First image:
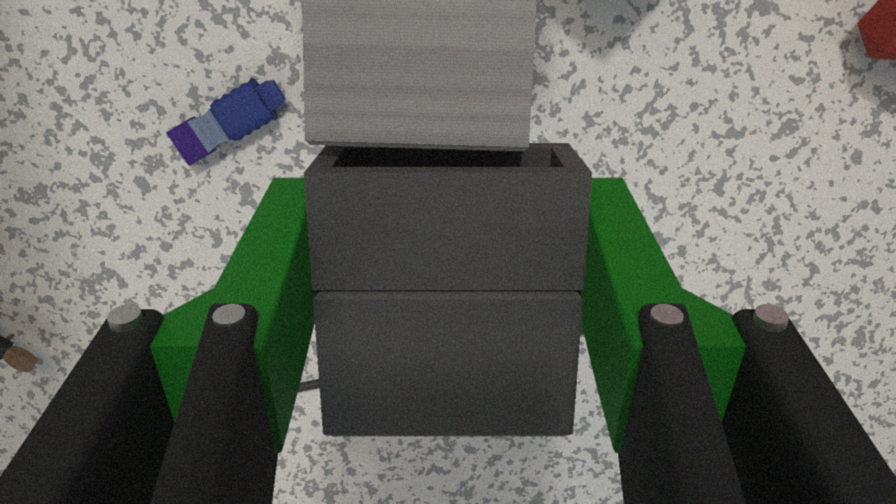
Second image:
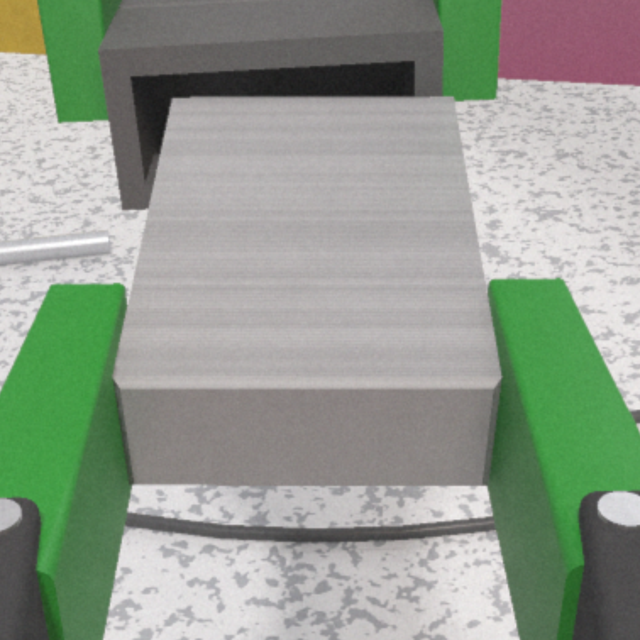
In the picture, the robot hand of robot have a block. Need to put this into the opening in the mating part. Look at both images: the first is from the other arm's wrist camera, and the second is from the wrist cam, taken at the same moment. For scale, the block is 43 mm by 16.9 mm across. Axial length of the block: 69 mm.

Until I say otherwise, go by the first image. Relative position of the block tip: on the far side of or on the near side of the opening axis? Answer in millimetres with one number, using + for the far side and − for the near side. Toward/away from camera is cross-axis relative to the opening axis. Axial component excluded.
3.1
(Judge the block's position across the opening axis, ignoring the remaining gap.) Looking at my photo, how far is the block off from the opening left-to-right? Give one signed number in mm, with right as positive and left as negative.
-5.7 mm
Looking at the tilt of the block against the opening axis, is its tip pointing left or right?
left
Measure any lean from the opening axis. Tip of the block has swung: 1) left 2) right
1
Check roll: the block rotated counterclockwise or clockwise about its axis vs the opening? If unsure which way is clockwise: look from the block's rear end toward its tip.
clockwise
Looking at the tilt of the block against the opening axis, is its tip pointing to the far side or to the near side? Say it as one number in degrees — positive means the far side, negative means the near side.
-7.9
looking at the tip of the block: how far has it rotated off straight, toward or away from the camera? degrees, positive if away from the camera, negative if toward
-7.9°
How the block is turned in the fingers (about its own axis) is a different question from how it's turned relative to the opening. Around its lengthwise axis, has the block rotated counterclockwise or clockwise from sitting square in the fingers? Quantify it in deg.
counterclockwise, 0.1°
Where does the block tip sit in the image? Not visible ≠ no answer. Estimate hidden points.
[419, 145]
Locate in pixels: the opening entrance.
[448, 156]
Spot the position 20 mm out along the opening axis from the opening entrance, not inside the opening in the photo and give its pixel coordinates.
[448, 52]
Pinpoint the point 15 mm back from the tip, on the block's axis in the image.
[421, 69]
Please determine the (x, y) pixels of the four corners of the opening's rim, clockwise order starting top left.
[344, 147], [551, 147], [564, 166], [331, 166]
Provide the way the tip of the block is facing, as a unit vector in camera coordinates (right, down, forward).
[-0.03, 0.98, 0.22]
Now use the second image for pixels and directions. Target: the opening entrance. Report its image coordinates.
[275, 124]
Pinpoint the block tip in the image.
[313, 144]
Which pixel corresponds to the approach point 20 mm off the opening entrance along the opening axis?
[273, 172]
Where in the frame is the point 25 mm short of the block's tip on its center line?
[311, 230]
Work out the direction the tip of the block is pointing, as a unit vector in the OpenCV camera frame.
[0.02, -0.66, 0.76]
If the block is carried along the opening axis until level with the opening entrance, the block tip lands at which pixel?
[313, 140]
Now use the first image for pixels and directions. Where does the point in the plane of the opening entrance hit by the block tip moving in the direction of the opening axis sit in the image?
[419, 153]
